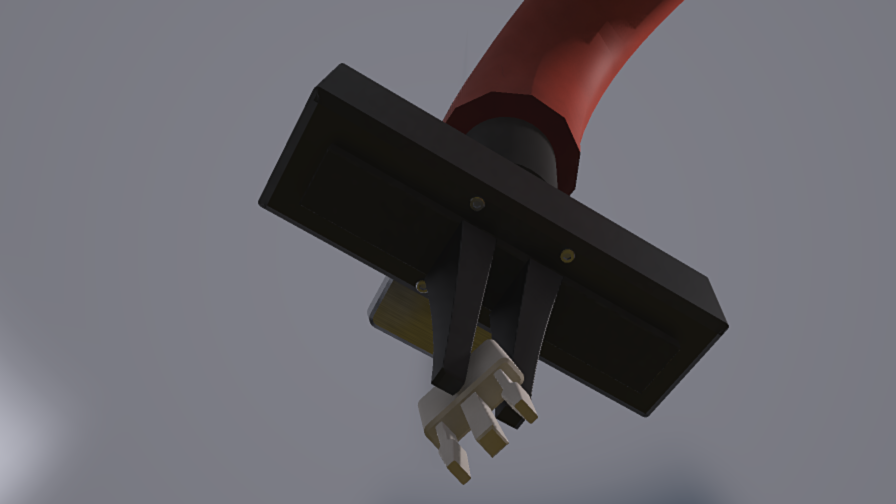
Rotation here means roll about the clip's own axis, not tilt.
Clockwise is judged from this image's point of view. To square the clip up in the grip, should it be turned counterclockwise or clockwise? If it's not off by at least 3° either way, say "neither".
counterclockwise
